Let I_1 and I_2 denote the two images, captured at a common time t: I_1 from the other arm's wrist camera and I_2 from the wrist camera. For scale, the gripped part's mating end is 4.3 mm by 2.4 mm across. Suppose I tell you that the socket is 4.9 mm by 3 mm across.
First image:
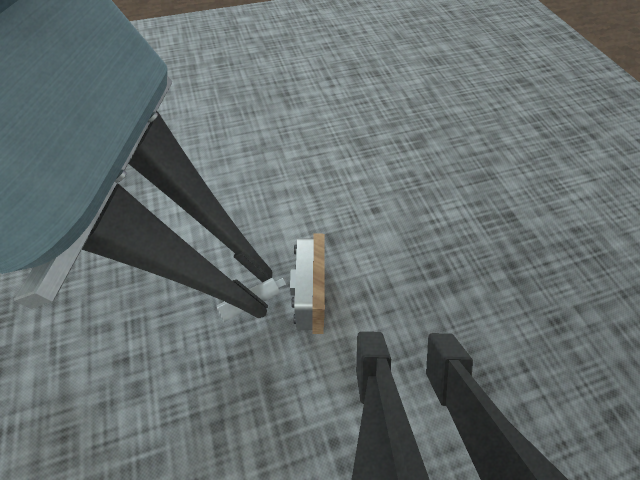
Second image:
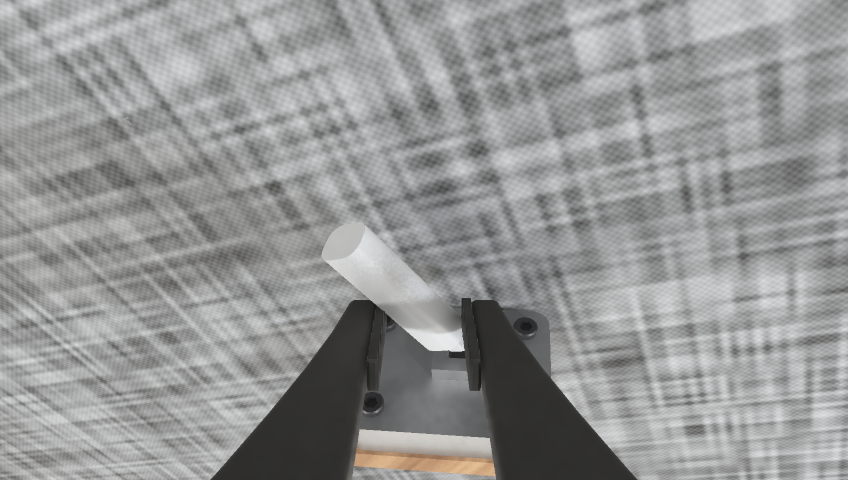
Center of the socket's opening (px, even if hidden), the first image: (290, 282)
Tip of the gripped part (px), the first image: (284, 281)
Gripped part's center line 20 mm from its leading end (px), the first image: (251, 297)
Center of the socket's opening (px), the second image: (459, 352)
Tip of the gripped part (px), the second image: (459, 346)
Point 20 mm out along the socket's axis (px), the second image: (458, 293)
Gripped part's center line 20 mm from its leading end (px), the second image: (403, 296)
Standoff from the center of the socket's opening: 3.6 mm
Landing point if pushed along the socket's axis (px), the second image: (459, 356)
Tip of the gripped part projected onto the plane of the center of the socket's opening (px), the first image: (290, 281)

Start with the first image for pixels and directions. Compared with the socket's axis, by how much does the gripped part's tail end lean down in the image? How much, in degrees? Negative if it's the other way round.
26.9

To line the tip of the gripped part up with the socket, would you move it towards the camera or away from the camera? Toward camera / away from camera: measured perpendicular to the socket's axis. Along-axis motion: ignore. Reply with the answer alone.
Away

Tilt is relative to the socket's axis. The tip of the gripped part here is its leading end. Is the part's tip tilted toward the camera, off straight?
No.

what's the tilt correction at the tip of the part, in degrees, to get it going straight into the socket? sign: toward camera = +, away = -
+18.0°

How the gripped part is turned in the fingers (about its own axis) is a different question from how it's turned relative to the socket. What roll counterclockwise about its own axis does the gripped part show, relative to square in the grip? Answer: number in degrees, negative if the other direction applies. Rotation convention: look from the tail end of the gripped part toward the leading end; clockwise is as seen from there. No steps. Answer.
-21.4

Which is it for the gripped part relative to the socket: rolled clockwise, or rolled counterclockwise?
Clockwise

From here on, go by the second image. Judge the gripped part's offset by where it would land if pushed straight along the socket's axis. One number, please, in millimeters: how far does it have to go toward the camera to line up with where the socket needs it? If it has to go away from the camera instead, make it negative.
-1.1 mm

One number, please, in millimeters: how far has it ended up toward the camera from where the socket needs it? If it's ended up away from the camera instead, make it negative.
+1.1 mm

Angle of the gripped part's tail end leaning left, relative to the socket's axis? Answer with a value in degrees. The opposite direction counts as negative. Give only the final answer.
32.0

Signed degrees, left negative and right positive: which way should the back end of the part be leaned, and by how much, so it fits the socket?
+32.0°
